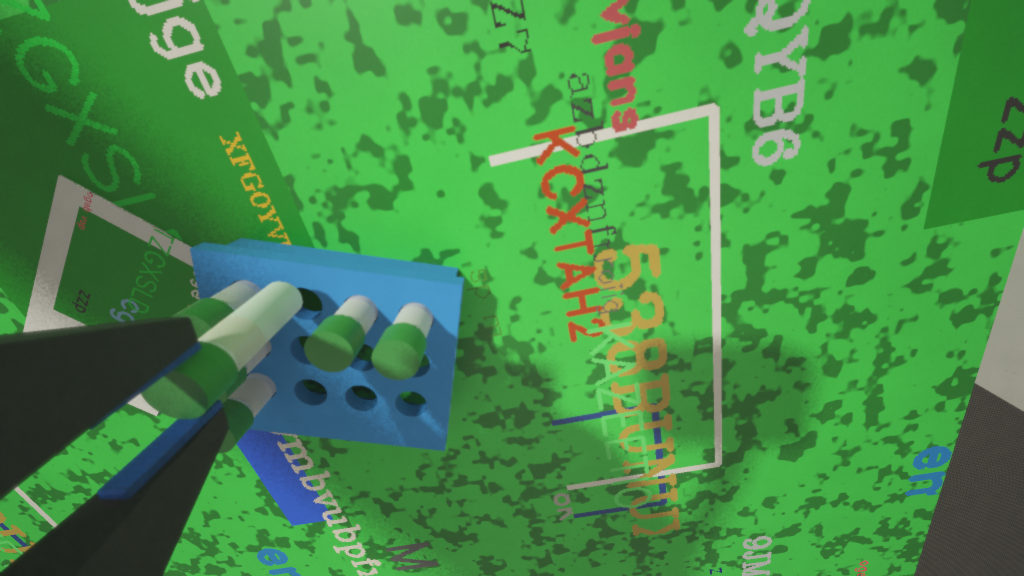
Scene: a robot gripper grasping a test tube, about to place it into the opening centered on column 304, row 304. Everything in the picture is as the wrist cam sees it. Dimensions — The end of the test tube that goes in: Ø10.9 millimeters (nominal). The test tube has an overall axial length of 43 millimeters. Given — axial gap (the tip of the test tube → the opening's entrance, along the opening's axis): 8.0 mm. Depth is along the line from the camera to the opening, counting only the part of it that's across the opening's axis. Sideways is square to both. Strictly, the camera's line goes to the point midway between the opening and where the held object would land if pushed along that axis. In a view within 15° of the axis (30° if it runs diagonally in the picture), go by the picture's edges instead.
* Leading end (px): [285, 296]
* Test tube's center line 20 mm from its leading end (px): [244, 332]
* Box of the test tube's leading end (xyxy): [268, 281, 302, 310]
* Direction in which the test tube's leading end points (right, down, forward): [0.00, -0.44, 0.90]
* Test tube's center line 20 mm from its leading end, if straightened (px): [243, 330]
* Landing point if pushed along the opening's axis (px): [298, 285]
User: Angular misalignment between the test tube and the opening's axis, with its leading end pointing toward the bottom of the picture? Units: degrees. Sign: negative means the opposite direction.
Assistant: -2
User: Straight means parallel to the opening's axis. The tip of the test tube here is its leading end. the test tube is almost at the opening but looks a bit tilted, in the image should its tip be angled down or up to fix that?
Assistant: its tip should be angled down.
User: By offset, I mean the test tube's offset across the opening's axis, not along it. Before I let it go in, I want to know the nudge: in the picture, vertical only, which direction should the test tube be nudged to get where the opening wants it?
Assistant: Down
